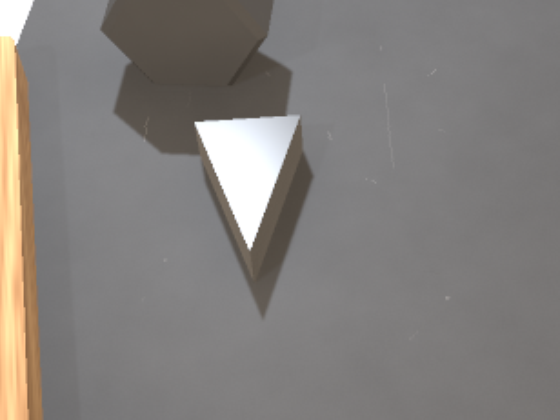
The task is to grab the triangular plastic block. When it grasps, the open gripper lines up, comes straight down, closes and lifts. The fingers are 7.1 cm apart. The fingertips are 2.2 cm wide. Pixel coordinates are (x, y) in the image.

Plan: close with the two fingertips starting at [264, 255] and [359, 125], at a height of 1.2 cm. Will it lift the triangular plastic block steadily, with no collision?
No.
